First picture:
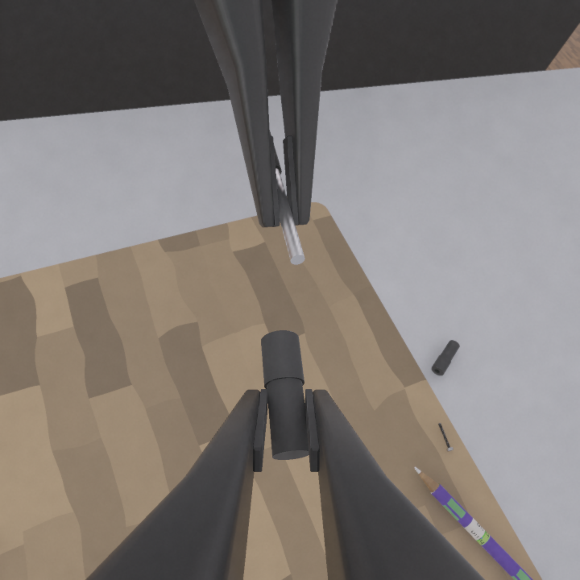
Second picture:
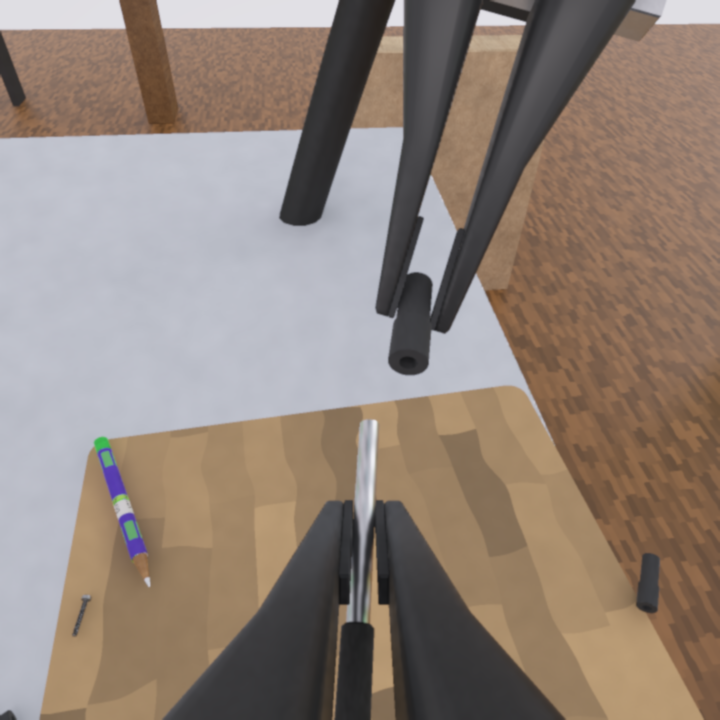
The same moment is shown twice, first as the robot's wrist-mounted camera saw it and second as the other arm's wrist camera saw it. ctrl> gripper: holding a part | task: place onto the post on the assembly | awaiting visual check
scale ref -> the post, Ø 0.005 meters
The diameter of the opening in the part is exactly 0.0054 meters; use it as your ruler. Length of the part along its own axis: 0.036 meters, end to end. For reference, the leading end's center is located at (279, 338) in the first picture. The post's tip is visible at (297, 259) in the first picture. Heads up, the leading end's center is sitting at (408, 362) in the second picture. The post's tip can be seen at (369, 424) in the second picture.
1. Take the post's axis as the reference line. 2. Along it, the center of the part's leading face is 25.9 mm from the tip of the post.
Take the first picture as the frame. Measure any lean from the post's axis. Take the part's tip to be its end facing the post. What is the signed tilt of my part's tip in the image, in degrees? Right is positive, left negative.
6°

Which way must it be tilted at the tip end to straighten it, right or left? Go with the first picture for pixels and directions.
left

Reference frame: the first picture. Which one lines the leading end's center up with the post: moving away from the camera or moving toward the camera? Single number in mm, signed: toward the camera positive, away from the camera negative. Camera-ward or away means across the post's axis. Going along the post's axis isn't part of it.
5

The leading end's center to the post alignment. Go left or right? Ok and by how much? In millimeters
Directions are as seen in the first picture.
12 mm right

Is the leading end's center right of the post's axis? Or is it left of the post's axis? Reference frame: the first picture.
left

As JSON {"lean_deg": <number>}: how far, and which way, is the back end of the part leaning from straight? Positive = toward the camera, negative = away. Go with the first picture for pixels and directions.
{"lean_deg": -4}

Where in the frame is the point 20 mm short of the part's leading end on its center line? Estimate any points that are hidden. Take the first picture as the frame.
(286, 400)

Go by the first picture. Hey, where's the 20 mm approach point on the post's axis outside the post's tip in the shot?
(310, 306)

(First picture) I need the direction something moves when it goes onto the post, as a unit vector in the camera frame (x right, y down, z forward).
[-0.20, -0.78, 0.59]

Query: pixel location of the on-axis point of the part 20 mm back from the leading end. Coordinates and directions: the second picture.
(413, 316)

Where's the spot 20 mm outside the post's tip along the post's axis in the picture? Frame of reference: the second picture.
(373, 361)

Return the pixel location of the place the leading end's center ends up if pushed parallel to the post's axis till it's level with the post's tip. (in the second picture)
(407, 441)

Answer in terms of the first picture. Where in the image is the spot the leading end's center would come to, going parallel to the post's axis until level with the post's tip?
(266, 276)
